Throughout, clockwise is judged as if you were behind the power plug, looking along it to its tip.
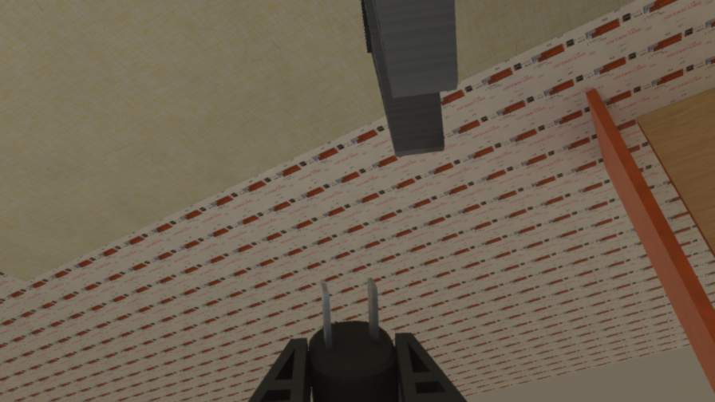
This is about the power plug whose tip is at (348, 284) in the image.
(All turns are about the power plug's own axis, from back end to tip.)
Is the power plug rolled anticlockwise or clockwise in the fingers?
clockwise
